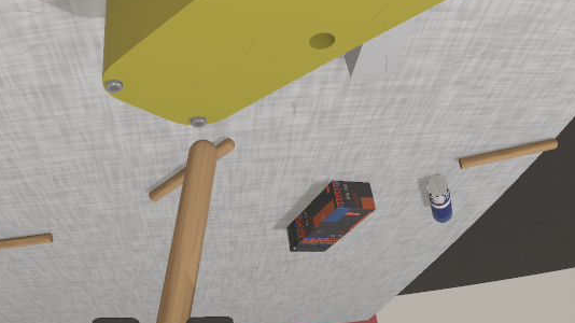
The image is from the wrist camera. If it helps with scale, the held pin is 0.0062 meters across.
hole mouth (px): [322, 41]
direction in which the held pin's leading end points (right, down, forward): [0.19, -0.91, 0.36]
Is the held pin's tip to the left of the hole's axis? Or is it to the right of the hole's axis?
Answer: left
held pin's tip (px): [205, 141]
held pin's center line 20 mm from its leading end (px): [190, 227]
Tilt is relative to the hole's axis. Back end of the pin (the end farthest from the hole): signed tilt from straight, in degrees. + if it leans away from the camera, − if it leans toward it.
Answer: -3.2°
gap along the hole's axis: 26 mm
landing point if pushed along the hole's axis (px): [199, 45]
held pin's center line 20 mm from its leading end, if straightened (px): [210, 229]
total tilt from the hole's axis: 11.6 deg
